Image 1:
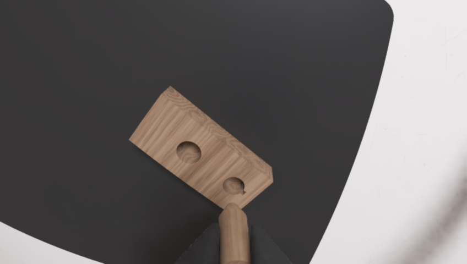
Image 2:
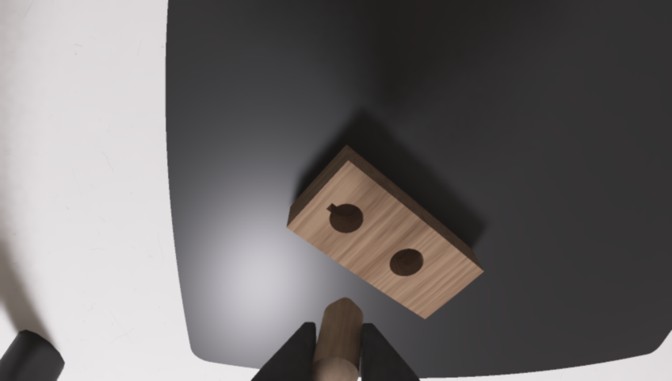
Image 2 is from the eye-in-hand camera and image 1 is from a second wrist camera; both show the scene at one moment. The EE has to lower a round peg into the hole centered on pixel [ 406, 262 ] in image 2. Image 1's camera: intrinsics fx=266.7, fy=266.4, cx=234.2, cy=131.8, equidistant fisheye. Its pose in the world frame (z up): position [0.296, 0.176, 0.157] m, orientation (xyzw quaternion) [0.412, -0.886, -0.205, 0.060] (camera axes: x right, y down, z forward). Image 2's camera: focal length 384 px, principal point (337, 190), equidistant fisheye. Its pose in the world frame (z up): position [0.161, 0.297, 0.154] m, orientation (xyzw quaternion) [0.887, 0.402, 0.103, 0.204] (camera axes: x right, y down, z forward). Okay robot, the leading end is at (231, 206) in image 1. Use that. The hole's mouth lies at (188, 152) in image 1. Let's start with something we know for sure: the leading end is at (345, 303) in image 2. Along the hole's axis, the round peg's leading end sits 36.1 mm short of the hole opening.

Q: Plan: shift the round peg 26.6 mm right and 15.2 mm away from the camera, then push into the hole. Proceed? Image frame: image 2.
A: Not yet. Swing the round peg's rear end 5° right and 10° away from the camera, pivoting on its leading end. Then make that move, and push it straight in.
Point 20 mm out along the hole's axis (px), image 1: (181, 170)
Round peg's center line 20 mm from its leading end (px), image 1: (234, 238)
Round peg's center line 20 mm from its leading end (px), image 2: (339, 339)
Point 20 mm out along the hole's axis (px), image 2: (414, 292)
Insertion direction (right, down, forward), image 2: [-0.02, -0.44, 0.90]
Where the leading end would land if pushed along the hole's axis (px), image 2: (342, 246)
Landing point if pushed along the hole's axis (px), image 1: (236, 168)
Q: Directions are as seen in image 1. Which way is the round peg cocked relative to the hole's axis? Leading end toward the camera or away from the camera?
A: Toward
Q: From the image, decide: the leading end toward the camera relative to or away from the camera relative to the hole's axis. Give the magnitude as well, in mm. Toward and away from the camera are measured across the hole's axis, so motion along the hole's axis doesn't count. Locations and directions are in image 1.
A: 2.0 mm away
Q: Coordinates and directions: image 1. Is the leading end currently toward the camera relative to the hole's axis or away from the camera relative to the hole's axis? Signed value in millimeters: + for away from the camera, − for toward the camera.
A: 2.0
